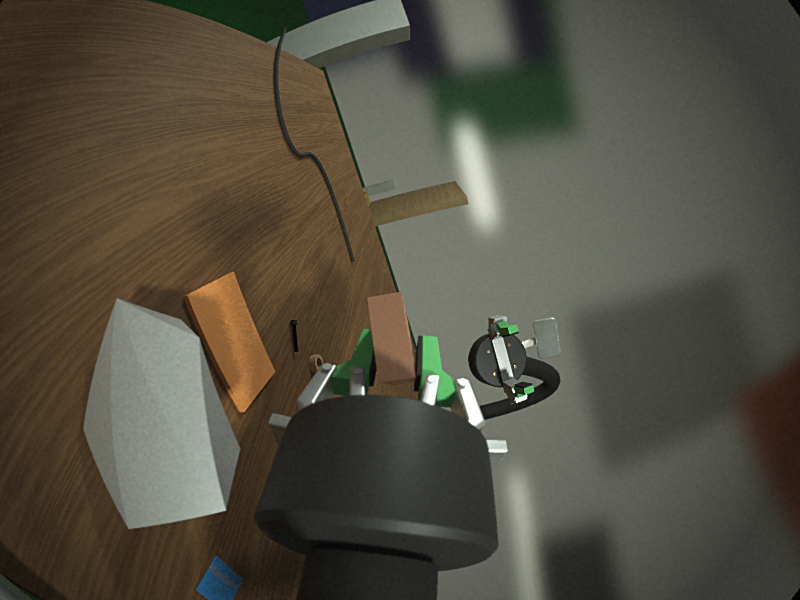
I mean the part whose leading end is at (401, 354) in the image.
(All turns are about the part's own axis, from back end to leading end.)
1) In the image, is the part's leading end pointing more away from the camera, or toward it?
Away
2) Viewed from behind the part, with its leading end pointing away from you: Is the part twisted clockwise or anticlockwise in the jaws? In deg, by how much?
Anticlockwise, 15°
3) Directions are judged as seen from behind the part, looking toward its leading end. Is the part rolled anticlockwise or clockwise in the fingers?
Anticlockwise
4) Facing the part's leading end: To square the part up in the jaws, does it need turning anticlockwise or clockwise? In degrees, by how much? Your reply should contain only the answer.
Anticlockwise, 15°
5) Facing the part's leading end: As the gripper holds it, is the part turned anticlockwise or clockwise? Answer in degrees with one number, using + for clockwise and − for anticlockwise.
15
